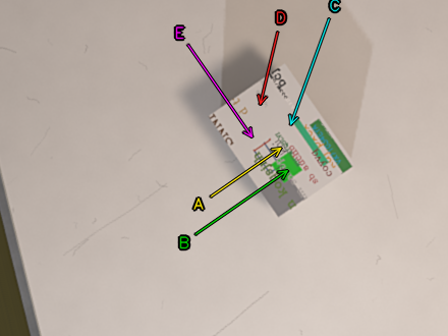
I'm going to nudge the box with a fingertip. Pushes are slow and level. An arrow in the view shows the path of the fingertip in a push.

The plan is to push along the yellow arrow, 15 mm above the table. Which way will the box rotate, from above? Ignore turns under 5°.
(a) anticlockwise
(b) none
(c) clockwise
b
